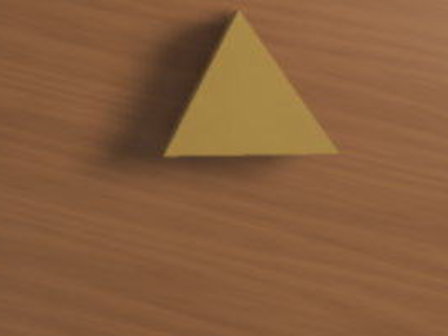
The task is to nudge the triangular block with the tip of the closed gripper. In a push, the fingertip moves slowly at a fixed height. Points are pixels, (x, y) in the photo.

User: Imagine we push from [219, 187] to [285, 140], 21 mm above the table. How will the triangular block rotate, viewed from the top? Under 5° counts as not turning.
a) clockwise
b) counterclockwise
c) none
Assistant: b

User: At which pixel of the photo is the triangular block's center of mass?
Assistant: [244, 103]
